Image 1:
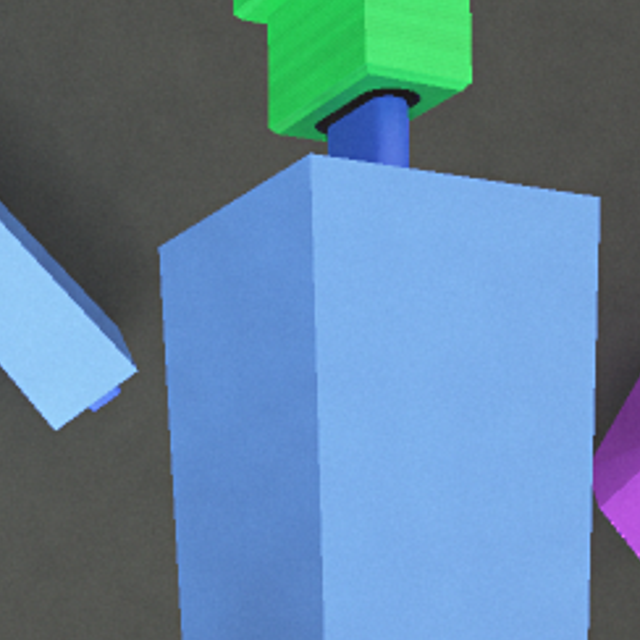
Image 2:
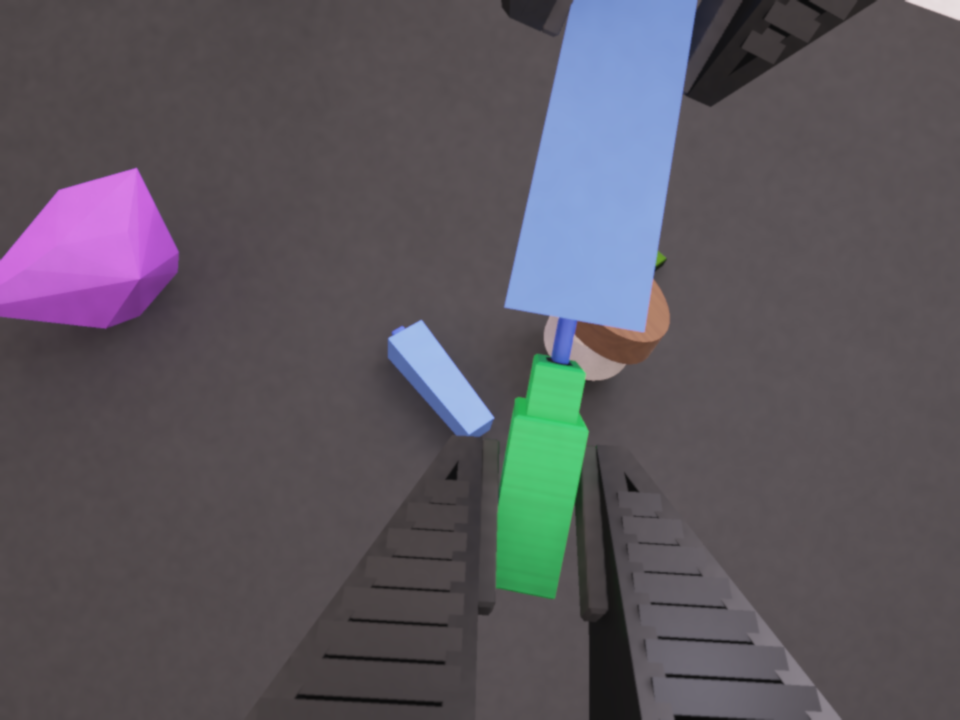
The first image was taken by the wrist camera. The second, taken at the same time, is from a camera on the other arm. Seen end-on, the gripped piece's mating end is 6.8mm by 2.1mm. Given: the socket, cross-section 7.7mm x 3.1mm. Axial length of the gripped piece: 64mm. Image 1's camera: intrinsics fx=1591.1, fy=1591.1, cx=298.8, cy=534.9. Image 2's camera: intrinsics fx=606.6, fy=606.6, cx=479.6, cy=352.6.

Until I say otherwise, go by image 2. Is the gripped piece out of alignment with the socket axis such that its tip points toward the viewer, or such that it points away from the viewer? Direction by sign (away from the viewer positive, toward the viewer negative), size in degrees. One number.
0
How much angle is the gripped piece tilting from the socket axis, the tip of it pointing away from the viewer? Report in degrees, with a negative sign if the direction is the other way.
0
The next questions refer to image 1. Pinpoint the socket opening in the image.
x=366, y=113
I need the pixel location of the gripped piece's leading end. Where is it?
x=366, y=115
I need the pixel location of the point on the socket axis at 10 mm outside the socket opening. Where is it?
x=370, y=292
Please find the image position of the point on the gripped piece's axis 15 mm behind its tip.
x=371, y=385
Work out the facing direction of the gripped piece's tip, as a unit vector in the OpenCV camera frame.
[-0.01, -1.00, 0.08]
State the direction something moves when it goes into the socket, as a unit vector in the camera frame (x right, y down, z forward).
[-0.02, -1.00, 0.08]
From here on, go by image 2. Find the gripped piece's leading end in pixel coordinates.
x=559, y=360
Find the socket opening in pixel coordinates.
x=558, y=361
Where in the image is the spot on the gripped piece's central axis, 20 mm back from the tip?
x=587, y=213
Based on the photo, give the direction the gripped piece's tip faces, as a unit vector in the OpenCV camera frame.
[-0.17, 0.98, 0.11]
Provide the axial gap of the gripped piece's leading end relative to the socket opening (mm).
0.2 mm
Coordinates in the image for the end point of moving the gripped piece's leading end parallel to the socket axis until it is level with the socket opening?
x=559, y=361
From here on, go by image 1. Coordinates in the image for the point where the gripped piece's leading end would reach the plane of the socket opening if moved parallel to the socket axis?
x=366, y=112
